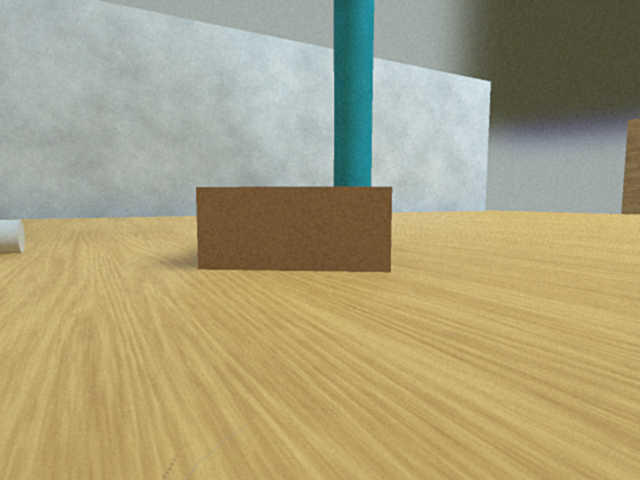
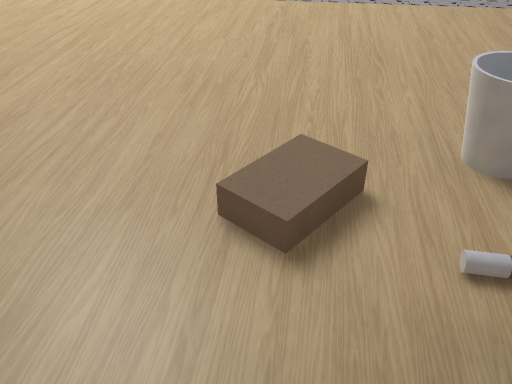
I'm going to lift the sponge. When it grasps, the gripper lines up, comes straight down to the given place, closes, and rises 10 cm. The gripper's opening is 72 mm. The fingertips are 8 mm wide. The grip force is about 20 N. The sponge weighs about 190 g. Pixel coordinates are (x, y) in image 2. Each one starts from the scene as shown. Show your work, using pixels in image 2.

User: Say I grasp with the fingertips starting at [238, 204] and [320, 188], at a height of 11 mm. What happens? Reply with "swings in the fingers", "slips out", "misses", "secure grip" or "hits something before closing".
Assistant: Way in: a finger hits the sponge at [237, 186].
Answer: hits something before closing

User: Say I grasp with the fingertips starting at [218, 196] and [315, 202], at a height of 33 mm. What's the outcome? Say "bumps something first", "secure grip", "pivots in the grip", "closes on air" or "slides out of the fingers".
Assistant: Way in: clear.
Between the pads: nothing. They close 2 mm short of it.
Answer: closes on air
